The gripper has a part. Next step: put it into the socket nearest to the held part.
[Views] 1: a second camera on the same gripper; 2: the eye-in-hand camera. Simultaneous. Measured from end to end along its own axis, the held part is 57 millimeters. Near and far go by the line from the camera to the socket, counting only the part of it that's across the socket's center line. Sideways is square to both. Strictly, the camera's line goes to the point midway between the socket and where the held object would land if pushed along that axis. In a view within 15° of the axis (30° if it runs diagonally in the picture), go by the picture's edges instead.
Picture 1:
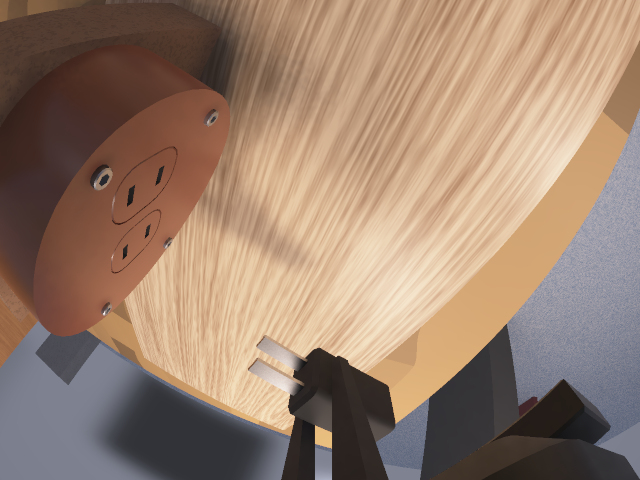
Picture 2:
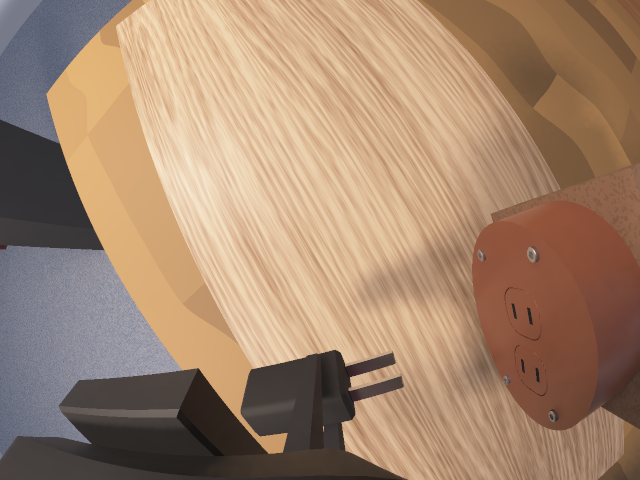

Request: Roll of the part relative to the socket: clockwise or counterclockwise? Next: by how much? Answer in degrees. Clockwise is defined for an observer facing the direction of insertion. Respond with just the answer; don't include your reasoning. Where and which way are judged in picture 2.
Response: clockwise, 23°

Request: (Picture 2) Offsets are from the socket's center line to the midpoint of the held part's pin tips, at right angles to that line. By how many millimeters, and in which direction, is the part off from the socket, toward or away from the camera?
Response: 7 mm toward the camera

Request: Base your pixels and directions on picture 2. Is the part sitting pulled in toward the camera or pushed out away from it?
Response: Pulled in toward the camera, 7 mm.
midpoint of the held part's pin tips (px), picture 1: (256, 351)
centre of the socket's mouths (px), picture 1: (136, 241)
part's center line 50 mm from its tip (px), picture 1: (367, 410)
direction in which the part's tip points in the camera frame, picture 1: [-0.80, -0.58, -0.15]
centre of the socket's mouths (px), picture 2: (521, 313)
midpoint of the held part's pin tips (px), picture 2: (398, 367)
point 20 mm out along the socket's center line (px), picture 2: (481, 332)
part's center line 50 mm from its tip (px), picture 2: (268, 400)
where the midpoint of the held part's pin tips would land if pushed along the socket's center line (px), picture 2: (530, 313)
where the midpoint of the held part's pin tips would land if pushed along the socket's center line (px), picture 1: (123, 255)
